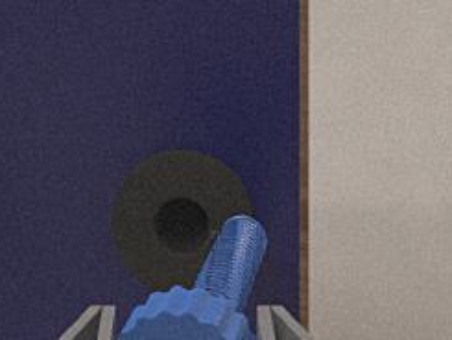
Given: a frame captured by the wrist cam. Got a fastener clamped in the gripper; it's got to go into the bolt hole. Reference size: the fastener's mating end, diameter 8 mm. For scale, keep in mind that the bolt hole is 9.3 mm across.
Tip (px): x=243, y=238
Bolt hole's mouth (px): x=181, y=227
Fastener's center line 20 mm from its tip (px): x=219, y=296
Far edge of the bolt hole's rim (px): x=176, y=253
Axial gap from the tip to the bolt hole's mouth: 3.6 mm
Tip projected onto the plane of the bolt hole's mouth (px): x=244, y=228
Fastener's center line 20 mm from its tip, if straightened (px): x=236, y=298
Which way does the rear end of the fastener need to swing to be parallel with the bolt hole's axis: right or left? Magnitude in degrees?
7° right
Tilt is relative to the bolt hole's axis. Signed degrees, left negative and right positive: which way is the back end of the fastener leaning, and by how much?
-7°
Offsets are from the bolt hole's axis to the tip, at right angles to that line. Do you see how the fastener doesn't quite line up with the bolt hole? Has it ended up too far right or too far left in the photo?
It's ended up too far right.
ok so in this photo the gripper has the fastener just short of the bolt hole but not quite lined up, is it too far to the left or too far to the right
too far to the right
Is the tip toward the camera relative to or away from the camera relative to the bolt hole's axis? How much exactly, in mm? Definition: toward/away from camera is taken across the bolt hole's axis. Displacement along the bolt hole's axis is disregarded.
2.3 mm toward
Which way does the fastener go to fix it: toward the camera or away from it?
Away from the camera, 2.3 mm.
